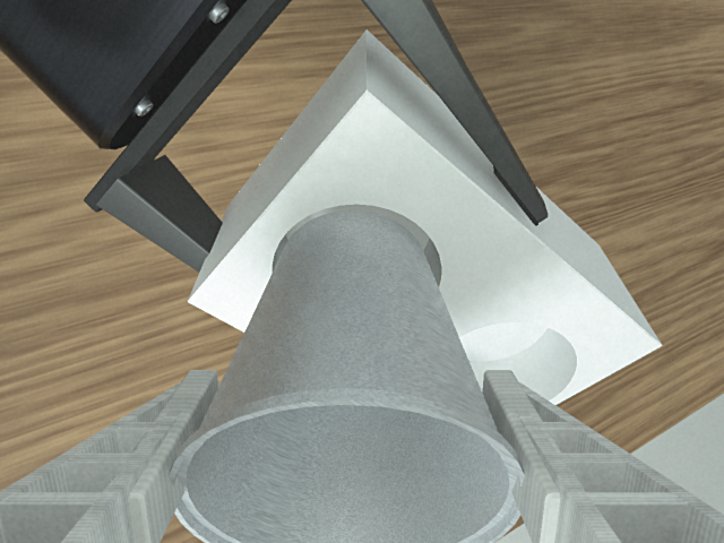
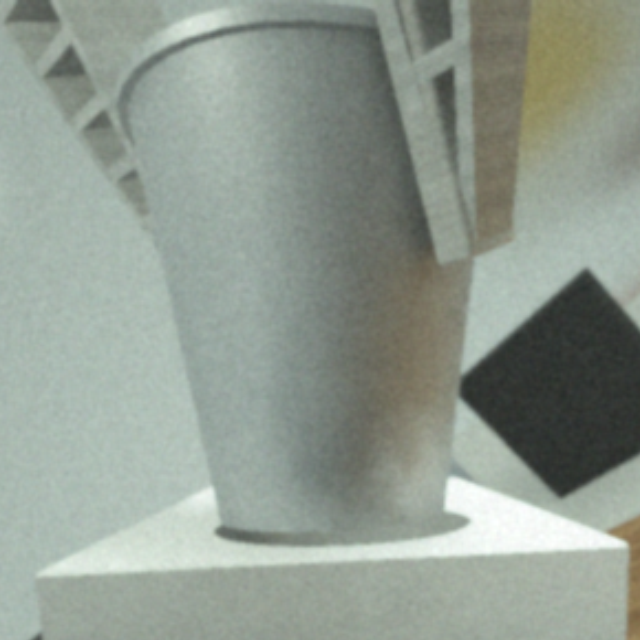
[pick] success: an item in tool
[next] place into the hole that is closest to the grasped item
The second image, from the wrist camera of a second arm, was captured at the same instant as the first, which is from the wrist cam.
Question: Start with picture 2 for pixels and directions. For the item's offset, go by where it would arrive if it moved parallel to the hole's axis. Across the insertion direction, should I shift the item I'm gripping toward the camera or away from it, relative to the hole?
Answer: I should shift it away from the camera.
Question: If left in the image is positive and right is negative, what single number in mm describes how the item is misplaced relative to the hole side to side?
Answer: +1.9 mm
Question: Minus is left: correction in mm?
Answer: 1.9 mm
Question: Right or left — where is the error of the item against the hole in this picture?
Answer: Left
